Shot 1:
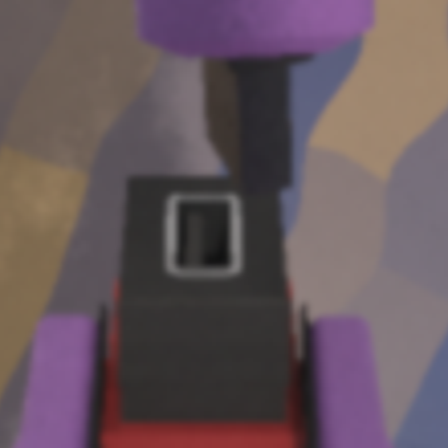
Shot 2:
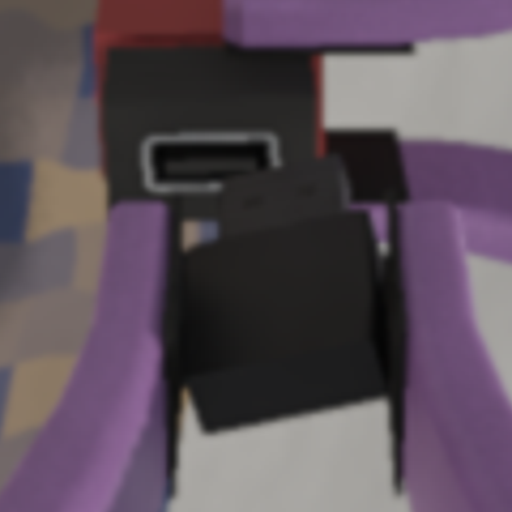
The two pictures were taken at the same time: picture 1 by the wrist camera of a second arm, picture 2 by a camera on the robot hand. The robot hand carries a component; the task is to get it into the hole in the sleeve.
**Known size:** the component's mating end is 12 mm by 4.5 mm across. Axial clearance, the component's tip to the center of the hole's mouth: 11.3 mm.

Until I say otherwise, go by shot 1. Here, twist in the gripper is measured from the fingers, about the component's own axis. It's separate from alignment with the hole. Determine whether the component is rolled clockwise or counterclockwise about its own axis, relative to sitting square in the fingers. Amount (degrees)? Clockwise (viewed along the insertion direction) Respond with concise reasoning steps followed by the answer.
Across its tip, its midline runs from [222, 167] to [274, 158]
Square in the fingers, that would run from [221, 164] to [275, 161]
So it's rolled about 15° counterclockwise
Answer: 15° counterclockwise
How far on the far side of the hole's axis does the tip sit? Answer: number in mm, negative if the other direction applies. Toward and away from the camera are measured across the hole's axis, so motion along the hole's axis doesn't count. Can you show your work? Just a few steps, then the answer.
Shot 1: tip at [248, 163], hole at [203, 233]
Shot 2: tip at [285, 183], hole at [211, 162]
Let g be the gap along the axis, d the offset away from shot 1's camera, and s the offset to the right in shot 1
s ≈ 3.9 mm
In shot 1 it looks 5.9 mm out along the axis: 0.86 g + 0.51 d - 0.01 s = 5.9
In shot 2 it looks 7.3 mm across the axis (right is positive): -1.0 d - 0.01 s = 7.3
Solving: g = 11.3 mm, d = -7.3 mm
Answer: -7.3
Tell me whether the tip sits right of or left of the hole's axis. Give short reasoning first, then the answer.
Tip at [248, 163], hole at [203, 233]
Gap along the axis ≈ 11.3 mm
Pushed straight in, it lands at [246, 276]
Its miss has a component of 43.6 px right
Scale that way ≈ 11.18 px/mm
Offset = 43.6 / 11.18 = 3.9 mm
Answer: Right
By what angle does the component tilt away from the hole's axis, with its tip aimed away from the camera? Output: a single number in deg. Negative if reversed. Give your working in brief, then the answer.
Tip at [248, 163]
10 mm back along its center line: [243, 53]
If it were straight, that would be at [250, 55]
The difference has a component of 1.9 px farther from the camera
At about 5.17 px/mm, that's 1.9 / 5.17 = 0.4 mm
Its back end leans asin(0.4 / 10) = 2° that way, so its tip points closer to the camera
Answer: -2
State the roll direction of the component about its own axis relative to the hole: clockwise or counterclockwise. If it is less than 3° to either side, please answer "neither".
Counterclockwise
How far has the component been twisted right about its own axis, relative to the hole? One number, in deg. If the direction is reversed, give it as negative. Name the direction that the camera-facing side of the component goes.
15
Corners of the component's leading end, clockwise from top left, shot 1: [204, 138], [254, 130], [295, 189], [242, 198]
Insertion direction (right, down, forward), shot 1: [0.00, 0.88, 0.48]
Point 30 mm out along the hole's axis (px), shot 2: [211, 326]
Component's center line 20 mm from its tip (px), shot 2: [285, 306]
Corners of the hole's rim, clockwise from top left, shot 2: [149, 141], [271, 139], [272, 182], [151, 185]
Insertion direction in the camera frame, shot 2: [-0.05, -0.43, 0.90]
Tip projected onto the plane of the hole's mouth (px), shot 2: [280, 129]
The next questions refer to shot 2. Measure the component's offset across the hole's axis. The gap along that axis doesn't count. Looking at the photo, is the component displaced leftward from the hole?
No
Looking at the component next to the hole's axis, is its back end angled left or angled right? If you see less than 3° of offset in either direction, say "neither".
neither
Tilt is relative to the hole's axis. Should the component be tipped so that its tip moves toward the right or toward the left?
Its tip should move toward the left.
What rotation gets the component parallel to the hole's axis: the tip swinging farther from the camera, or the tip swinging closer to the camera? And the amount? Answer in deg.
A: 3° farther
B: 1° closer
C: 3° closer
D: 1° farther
A
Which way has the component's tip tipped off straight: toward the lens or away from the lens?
Toward the lens, by 3°.
